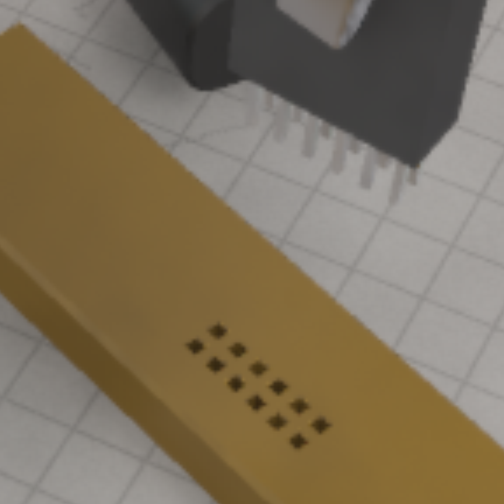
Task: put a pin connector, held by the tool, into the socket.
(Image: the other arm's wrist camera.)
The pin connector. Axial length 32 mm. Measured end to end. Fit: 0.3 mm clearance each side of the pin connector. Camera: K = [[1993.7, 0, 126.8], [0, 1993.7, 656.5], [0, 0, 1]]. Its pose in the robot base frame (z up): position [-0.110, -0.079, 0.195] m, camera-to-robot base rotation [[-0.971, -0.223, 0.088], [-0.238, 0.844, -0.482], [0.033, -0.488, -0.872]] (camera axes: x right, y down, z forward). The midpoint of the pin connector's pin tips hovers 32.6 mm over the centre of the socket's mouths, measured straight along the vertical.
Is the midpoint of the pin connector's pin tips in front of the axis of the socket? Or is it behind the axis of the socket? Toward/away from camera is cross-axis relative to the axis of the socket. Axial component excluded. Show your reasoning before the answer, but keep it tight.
Leading end at (331,151), socket at (257,384)
Gap along the axis ≈ 32.6 mm
Pushed straight in, it lands at (297,349)
Its miss has a component of 40.3 px away from the viewer
Scale that way ≈ 6.86 px/mm
Offset = 40.3 / 6.86 = 5.9 mm
Answer: behind

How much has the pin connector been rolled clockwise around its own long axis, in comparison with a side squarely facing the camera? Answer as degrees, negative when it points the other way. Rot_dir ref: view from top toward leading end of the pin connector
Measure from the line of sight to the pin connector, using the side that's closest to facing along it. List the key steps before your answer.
Across its leading end, its midline runs from (256,111) to (408,193)
Square to the camera, that would run from (242,137) to (421,166)
So it's rolled about 25° clockwise
Answer: +25

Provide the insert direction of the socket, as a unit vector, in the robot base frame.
[0.00, 0.00, -1.00]

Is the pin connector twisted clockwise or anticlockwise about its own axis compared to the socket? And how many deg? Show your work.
Across its leading end, its midline runs from (256,111) to (408,193)
Matched to the socket, that would run from (270,100) to (395,205)
So it's rolled about 14° anticlockwise
Answer: anticlockwise, 14 deg

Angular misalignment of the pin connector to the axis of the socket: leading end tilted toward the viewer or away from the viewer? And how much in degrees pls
0 deg

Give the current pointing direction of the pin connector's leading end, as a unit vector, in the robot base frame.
[0.00, 0.00, -1.00]

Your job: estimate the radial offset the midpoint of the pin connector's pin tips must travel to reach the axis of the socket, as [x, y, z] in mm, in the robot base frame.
[3.5, 6.2, 0.0]

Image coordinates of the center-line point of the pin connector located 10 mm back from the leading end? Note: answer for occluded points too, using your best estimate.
(344,79)

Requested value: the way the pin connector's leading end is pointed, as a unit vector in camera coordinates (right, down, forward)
[-0.03, 0.49, 0.87]

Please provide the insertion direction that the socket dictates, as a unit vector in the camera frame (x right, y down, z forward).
[-0.03, 0.49, 0.87]

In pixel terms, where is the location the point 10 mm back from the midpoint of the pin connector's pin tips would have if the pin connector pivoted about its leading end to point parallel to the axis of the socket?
(344,79)

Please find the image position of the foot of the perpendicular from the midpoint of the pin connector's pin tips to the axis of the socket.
(286,188)

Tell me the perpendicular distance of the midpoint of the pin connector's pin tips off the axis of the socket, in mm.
7.1 mm
